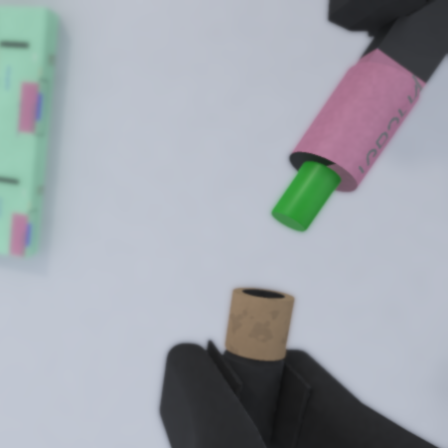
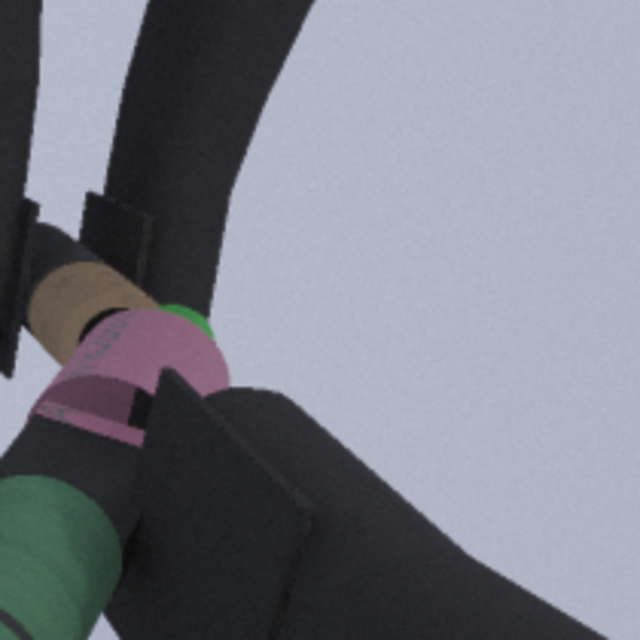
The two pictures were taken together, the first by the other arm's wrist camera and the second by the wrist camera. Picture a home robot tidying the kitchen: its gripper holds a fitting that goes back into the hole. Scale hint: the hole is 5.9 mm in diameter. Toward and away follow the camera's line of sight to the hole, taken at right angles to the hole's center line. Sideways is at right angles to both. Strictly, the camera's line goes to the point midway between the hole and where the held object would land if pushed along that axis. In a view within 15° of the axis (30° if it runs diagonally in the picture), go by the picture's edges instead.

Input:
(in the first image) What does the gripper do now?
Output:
Tilt the fitting's rear end 24° left and 20° to the near side, pivoting on its tip. Move the fitting 2 mm left and 3 mm to the far side. Then push it straight in.
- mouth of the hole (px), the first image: (263, 293)
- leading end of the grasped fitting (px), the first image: (287, 222)
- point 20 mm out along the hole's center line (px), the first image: (285, 154)
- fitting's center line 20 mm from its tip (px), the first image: (375, 95)
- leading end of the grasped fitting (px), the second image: (175, 339)
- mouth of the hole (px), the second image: (116, 343)
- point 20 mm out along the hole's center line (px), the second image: (215, 433)
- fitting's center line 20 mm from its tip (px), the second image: (109, 442)
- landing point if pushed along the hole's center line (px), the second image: (124, 297)
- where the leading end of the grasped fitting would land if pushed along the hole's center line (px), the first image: (274, 299)
